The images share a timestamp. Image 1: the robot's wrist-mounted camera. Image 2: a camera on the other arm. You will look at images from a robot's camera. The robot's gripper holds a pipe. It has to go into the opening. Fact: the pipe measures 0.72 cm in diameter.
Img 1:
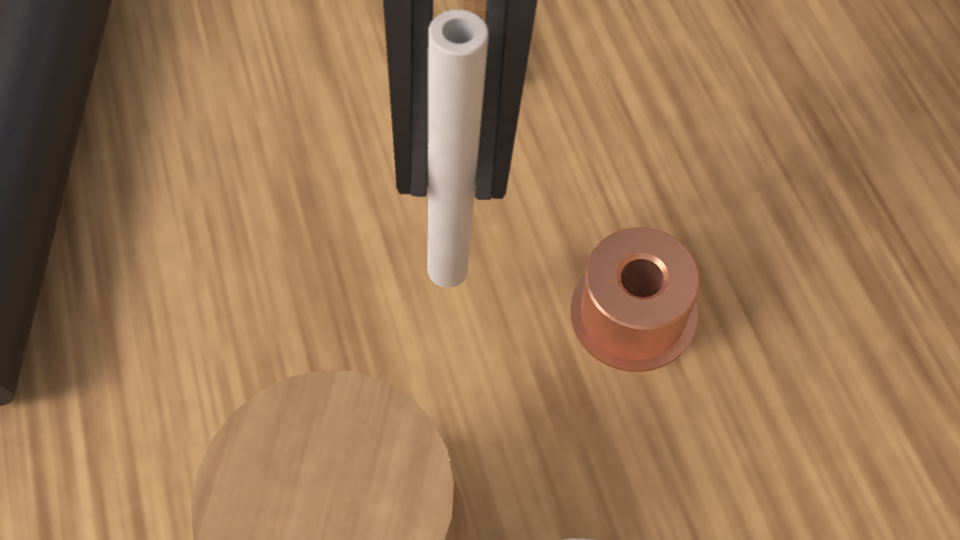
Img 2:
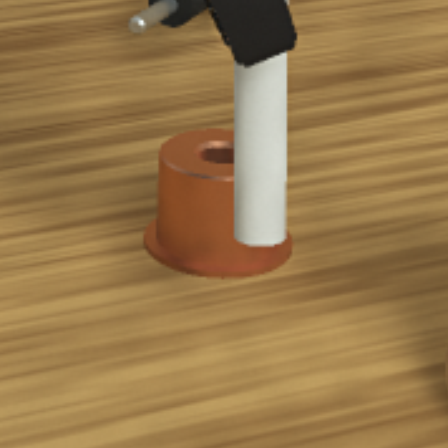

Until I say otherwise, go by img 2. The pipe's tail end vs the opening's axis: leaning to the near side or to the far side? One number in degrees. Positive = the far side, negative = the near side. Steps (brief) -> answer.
Bottom at x=260, y=236
20 mm back along its center line: x=260, y=100
If it were straight, that would be at x=267, y=104
The difference has a component of 4.5 px to the far side
At about 2.68 px/mm, that's 4.5 / 2.68 = 1.7 mm
Its tail end leans asin(1.7 / 20) = 5° that way, so its bottom points to the near side
So: +5

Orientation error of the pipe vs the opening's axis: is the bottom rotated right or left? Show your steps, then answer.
Bottom at x=260, y=236
20 mm back along its center line: x=260, y=100
If it were straight, that would be at x=267, y=104
The difference has a component of 7.1 px left
At about 7.37 px/mm, that's 7.1 / 7.37 = 1.0 mm
Its tail end leans asin(1.0 / 20) = 3° that way, so its bottom points right
So: right

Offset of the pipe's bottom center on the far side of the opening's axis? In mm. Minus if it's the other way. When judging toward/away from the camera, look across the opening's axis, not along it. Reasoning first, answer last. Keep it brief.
Img 2: bottom at x=260, y=236, opening at x=222, y=152
Img 1: bottom at x=447, y=269, opening at x=642, y=276
Let g be the gap along the axis, d the offset away from img 2's camera, and s the offset to the right in img 2
s ≈ 6.3 mm
In img 2 it looks -11.5 mm out along the axis: 0.92 g + 0.4 d - 0.01 s = -11.5
In img 1 it looks -33.3 mm across the axis (right is positive): 1.0 d + 0.09 s = -33.3
Solving: g = 2.3 mm, d = -33.9 mm
So: -33.9
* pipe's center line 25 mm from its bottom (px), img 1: x=451, y=194
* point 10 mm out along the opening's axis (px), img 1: x=649, y=250
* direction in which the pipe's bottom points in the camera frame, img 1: [-0.05, 0.47, 0.88]
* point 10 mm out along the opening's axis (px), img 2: x=225, y=94
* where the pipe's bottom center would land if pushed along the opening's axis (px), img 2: x=259, y=250
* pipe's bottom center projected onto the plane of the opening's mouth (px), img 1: x=448, y=274
